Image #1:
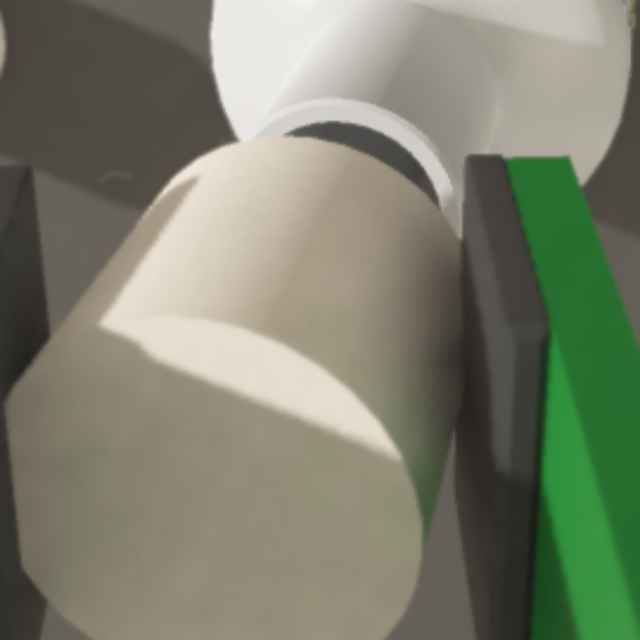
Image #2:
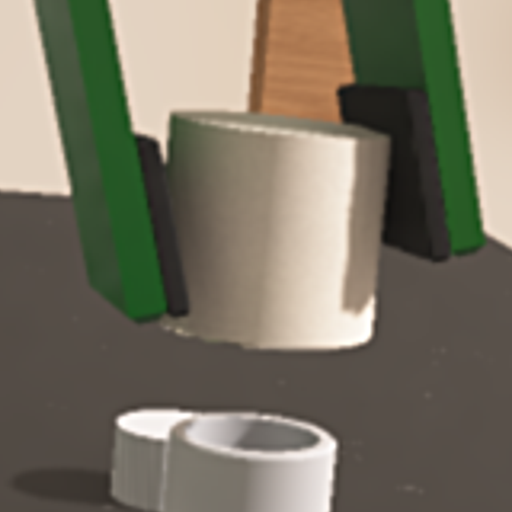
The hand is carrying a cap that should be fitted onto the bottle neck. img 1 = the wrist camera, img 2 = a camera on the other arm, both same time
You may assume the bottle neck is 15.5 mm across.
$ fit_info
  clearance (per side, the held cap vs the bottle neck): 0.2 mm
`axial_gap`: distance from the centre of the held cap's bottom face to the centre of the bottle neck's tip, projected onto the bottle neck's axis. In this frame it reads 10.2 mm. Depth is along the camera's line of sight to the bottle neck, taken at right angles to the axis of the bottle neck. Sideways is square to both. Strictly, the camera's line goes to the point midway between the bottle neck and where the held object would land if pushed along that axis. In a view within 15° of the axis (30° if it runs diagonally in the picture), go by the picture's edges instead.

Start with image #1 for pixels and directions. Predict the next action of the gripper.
It's lined up and straight, so push it straight on.
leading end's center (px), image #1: x=305, y=295
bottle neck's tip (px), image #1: x=342, y=212
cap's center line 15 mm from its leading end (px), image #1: x=226, y=460
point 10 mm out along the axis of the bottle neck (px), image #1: x=304, y=294
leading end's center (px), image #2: x=262, y=326
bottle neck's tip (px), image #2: x=253, y=433
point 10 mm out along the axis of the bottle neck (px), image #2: x=262, y=329
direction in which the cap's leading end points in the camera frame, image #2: [-0.11, 0.98, 0.18]
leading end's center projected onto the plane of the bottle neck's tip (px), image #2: x=252, y=434
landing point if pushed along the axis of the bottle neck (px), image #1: x=344, y=211

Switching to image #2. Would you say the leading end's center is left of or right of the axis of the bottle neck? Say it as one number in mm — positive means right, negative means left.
0
